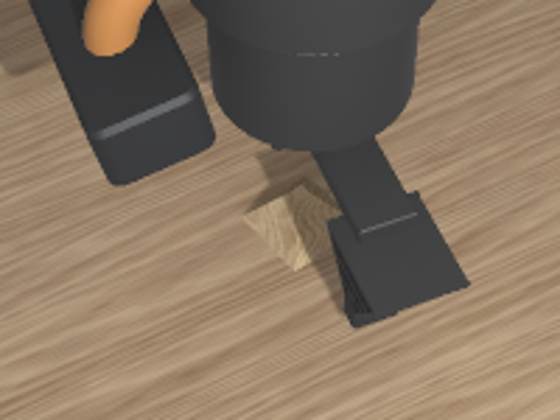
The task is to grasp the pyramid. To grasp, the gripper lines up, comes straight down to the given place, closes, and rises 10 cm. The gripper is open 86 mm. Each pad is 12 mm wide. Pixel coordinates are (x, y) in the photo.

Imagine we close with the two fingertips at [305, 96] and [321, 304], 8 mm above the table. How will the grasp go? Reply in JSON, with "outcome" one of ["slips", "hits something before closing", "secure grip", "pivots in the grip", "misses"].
{"outcome": "slips"}
